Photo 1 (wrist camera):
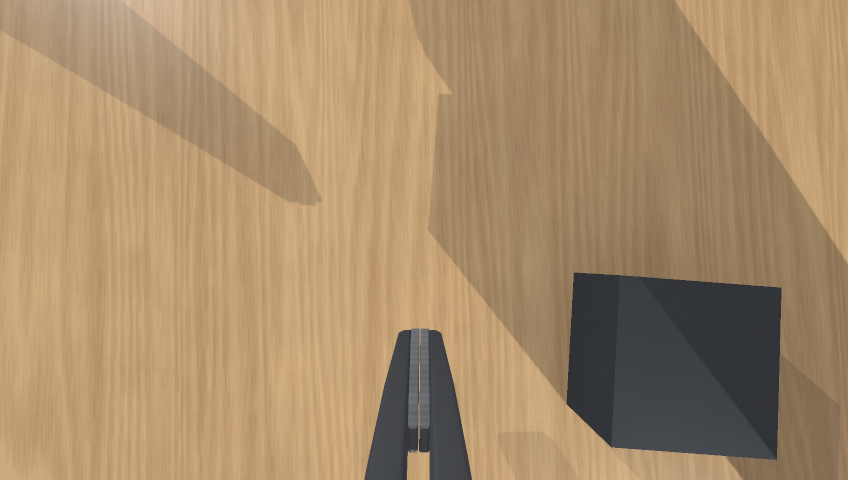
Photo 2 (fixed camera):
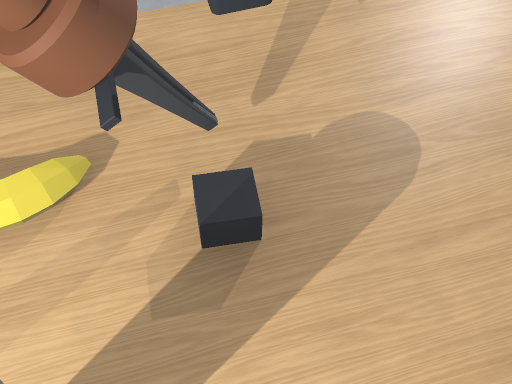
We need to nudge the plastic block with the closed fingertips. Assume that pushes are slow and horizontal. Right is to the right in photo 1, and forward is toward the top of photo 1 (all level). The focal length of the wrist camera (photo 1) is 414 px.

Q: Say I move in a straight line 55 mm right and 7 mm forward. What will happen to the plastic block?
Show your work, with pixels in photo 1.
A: The push goes from (419, 340) to (636, 314).
In photo 1, it goes mostly right.
The center of mass is at (660, 352). Projected to the push's height, it's at (684, 361).
The push's line passes above the center of mass.
Pushing right, above the center of mass, turns it clockwise.
Answer: It slides, and turns clockwise by about 5° (seen from above).
